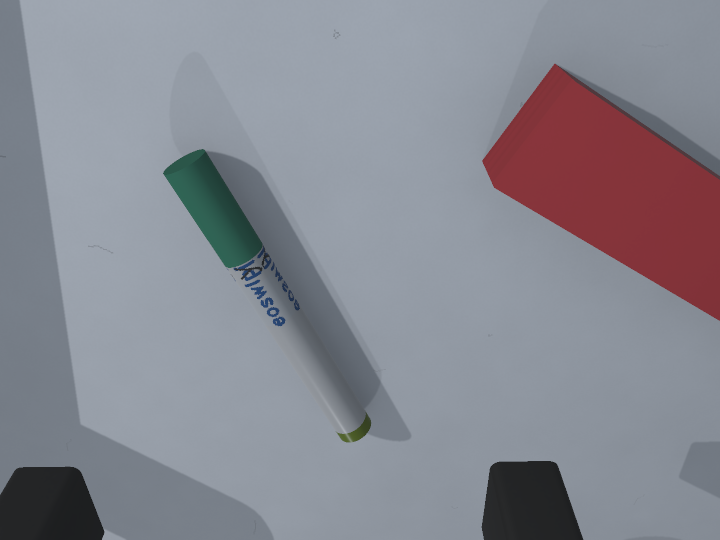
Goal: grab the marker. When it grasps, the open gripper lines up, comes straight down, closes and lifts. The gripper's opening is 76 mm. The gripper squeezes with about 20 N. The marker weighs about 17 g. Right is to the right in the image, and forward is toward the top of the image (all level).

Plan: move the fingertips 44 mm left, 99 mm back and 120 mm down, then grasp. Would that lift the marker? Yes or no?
No
